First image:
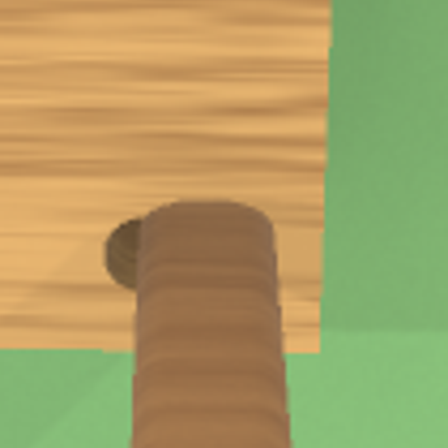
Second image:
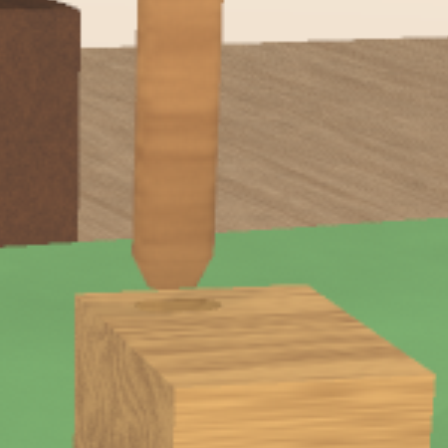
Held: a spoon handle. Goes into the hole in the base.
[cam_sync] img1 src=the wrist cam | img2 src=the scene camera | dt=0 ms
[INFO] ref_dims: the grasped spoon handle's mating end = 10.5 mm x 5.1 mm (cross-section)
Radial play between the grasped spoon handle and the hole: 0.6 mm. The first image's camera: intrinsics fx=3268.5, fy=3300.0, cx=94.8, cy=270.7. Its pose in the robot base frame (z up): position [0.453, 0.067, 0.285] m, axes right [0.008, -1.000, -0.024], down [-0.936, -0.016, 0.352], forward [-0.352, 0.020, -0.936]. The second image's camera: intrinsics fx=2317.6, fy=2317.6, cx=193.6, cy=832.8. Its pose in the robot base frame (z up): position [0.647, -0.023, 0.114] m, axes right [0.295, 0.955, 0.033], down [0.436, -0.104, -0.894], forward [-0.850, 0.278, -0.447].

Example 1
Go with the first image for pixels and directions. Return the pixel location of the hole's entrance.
(176, 255)

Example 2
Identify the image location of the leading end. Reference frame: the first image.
(206, 219)

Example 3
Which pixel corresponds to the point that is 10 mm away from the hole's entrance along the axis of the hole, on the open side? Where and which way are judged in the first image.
(176, 301)

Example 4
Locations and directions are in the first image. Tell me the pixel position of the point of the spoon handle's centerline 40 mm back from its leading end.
(210, 424)

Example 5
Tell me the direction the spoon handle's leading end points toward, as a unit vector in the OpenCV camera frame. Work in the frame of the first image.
[0.02, -0.35, 0.94]

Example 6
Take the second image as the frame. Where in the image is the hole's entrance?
(178, 305)

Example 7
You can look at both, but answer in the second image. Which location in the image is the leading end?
(172, 286)

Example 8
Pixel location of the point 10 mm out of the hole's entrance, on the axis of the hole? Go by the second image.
(180, 226)

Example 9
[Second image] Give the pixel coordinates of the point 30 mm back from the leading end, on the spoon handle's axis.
(179, 36)

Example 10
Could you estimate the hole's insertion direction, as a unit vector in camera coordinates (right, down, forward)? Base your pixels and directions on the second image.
[-0.03, 0.89, 0.45]

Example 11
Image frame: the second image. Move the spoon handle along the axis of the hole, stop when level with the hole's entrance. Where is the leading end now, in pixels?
(171, 314)

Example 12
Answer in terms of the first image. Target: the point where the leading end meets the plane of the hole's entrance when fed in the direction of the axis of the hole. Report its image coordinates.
(205, 203)

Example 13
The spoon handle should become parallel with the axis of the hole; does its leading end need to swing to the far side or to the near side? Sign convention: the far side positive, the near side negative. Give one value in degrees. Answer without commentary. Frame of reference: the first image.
0.0

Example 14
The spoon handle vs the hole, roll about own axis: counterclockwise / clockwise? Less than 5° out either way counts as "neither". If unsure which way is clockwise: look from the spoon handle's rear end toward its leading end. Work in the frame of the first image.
neither

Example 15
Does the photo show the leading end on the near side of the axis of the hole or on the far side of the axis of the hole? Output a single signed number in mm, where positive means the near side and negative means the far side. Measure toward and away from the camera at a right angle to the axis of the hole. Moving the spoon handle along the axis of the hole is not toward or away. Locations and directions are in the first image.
+4.3

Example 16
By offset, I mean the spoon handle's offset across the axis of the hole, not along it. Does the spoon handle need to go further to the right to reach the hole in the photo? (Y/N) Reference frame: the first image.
N

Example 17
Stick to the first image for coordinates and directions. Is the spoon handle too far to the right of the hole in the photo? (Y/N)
Y
